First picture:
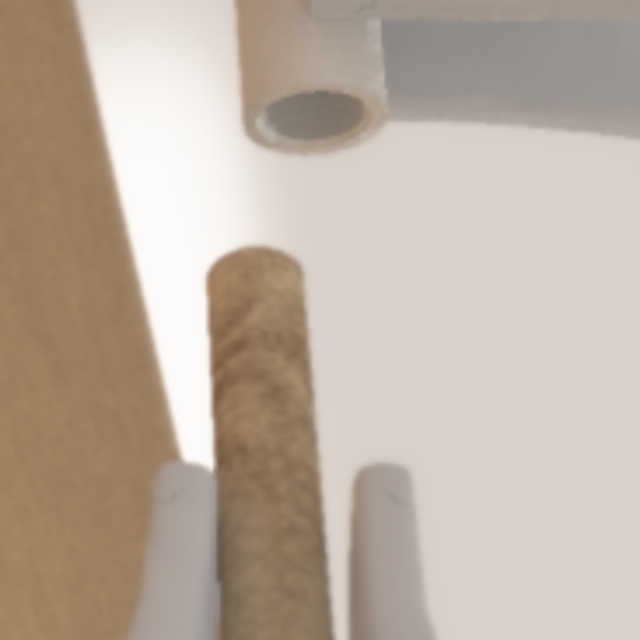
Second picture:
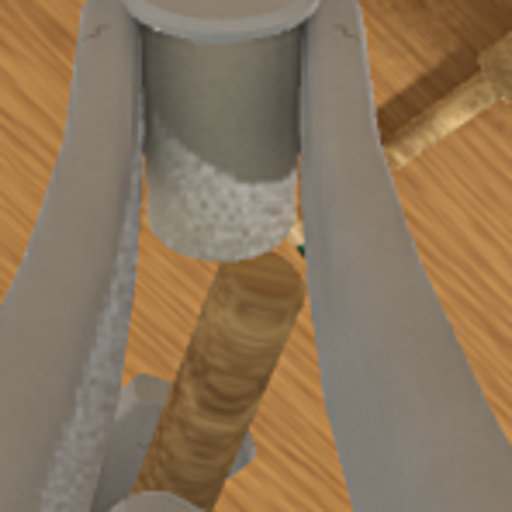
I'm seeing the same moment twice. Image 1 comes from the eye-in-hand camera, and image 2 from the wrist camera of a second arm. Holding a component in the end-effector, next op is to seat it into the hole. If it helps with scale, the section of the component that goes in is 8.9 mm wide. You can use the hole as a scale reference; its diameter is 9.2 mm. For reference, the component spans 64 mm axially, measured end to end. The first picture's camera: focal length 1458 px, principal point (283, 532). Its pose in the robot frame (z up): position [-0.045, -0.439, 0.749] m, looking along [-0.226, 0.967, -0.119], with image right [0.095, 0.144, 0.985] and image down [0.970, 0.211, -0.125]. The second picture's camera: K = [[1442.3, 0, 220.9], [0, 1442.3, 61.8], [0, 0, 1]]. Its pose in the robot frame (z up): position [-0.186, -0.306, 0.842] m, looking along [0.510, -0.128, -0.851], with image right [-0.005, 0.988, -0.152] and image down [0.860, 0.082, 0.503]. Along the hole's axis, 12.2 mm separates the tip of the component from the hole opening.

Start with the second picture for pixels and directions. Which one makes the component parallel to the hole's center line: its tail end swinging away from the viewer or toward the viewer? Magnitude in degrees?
0 deg
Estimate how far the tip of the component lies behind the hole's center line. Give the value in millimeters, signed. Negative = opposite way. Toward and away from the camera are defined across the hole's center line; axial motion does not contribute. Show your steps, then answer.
The second picture: tip at (265, 272), hole at (221, 212)
The first picture: tip at (253, 270), hole at (314, 121)
Let g be the gap along the axis, d the offset away from the second picture's camera, and s the offset to the right in the second picture
s ≈ 4.1 mm
In the second picture it looks 5.7 mm out along the axis: 0.78 g - 0.62 d + 0.01 s = 5.7
In the first picture it looks -6.4 mm across the axis (right is positive): -1.0 d - 0.04 s = -6.4
Solving: g = 12.2 mm, d = 6.2 mm
Answer: +6.2
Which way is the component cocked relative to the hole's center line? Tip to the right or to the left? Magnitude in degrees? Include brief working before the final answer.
Tip at (265, 272)
30 mm back along its center line: (180, 478)
If it were straight, that would be at (261, 486)
The difference has a component of 80.0 px to the left
At about 9.37 px/mm, that's 80.0 / 9.37 = 8.5 mm
Its tail end leans asin(8.5 / 30) = 16° that way, so its tip points to the right
Answer: 16 deg right
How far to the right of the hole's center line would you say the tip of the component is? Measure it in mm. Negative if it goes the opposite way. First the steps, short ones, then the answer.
Tip at (265, 272), hole at (221, 212)
Gap along the axis ≈ 12.2 mm
Pushed straight in, it lands at (267, 170)
Its miss has a component of 46.0 px to the right
Scale that way ≈ 11.19 px/mm
Offset = 46.0 / 11.19 = 4.1 mm
Answer: +4.1
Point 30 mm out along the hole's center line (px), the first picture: (337, 442)
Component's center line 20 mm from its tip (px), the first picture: (265, 457)
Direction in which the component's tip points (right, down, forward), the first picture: [-0.06, -0.87, 0.49]
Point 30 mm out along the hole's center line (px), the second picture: (221, 451)
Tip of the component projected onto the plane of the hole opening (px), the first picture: (246, 147)
